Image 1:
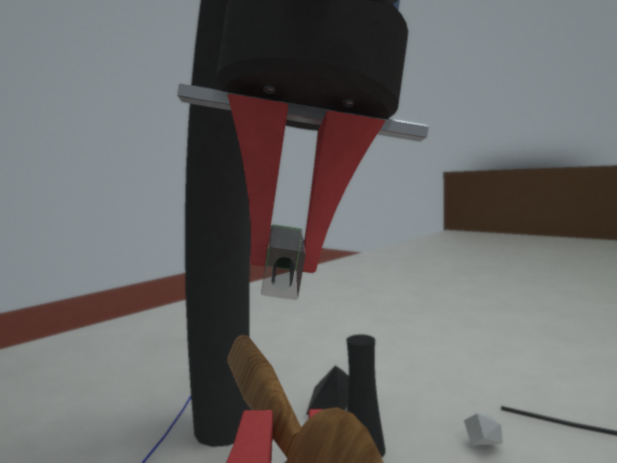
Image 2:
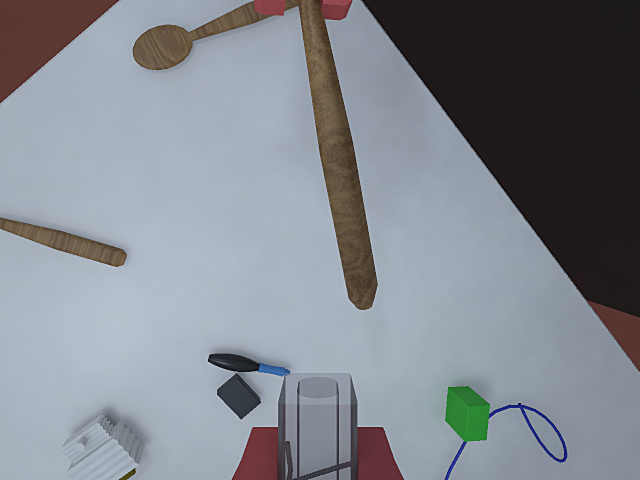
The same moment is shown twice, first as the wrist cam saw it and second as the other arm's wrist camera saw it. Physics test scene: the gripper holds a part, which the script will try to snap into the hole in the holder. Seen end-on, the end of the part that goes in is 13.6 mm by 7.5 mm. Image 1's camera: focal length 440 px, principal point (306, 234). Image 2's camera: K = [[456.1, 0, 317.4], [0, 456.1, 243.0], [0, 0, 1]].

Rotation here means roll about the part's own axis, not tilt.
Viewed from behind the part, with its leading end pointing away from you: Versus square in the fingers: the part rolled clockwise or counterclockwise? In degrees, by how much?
Clockwise, 24 degrees
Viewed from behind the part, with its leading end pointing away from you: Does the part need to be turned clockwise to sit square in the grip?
No
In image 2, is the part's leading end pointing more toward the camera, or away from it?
Away
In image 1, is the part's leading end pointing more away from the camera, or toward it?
Away
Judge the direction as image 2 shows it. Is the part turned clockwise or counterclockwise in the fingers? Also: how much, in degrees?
Clockwise, 24 degrees
